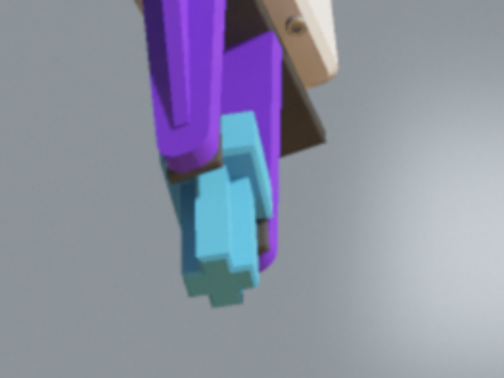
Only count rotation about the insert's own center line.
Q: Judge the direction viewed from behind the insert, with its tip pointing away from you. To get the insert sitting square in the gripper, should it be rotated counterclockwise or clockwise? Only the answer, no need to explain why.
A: Clockwise
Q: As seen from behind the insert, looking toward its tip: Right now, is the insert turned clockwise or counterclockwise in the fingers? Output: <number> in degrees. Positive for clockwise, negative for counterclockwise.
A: -12.0
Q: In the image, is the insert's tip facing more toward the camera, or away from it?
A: Toward
